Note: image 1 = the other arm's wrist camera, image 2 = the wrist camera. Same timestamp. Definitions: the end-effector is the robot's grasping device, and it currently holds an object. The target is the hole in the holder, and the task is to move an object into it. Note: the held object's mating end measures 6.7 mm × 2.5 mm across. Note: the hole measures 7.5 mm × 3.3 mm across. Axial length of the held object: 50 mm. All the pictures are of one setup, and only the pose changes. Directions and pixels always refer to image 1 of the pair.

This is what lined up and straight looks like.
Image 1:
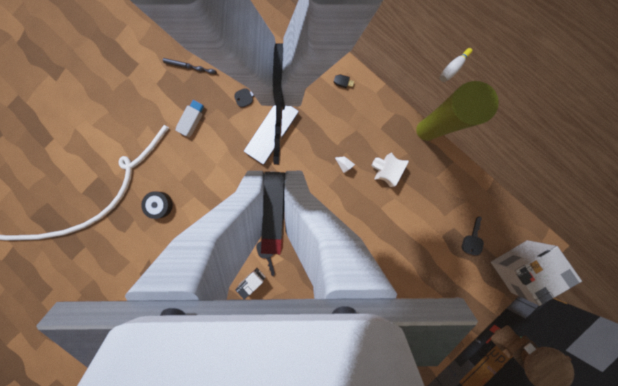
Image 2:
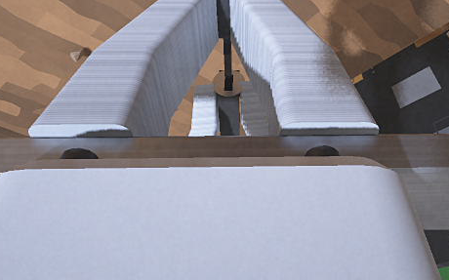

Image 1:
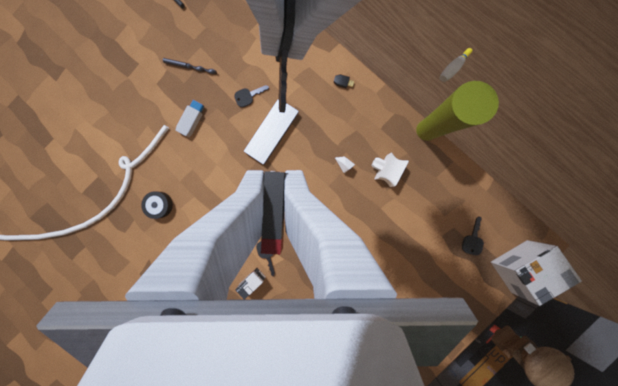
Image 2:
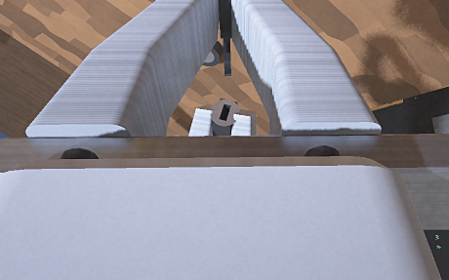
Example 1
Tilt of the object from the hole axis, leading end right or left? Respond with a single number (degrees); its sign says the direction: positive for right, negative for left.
1

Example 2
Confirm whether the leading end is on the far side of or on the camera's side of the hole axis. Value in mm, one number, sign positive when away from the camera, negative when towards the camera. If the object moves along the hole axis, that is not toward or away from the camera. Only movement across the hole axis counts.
0

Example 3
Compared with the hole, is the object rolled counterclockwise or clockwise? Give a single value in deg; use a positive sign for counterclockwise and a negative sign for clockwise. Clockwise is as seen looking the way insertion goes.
18

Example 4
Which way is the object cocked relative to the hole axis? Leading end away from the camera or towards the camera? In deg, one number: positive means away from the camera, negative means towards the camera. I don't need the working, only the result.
-1

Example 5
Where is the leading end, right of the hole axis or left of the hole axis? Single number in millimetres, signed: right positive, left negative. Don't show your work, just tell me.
1

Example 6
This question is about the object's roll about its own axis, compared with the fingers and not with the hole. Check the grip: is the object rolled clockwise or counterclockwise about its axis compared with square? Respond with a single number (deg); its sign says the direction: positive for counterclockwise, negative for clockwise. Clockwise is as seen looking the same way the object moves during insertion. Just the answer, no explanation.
4

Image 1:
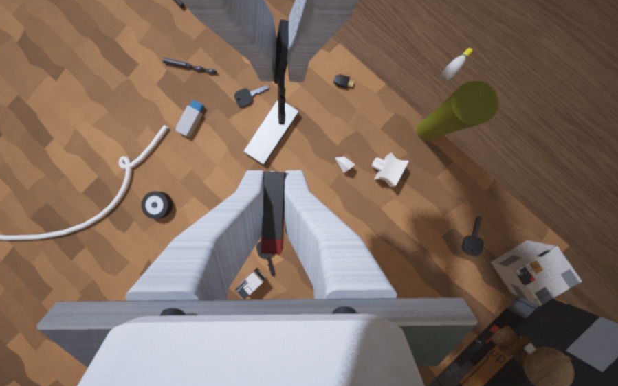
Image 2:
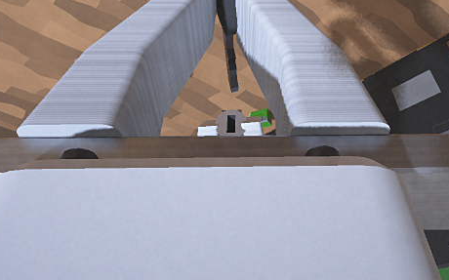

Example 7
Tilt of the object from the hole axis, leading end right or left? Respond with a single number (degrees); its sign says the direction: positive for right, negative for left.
3

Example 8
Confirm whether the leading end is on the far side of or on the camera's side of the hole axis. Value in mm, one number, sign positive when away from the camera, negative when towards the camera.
0

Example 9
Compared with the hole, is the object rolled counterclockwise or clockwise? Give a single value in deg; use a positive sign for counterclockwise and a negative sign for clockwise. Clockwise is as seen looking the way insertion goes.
16

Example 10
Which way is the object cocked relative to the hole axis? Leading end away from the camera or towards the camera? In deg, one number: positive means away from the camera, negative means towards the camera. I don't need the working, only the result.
-14

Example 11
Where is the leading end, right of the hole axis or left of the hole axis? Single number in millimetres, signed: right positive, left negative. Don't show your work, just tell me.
2

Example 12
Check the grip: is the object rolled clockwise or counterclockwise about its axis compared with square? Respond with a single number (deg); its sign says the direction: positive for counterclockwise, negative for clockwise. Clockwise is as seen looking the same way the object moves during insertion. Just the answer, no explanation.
15
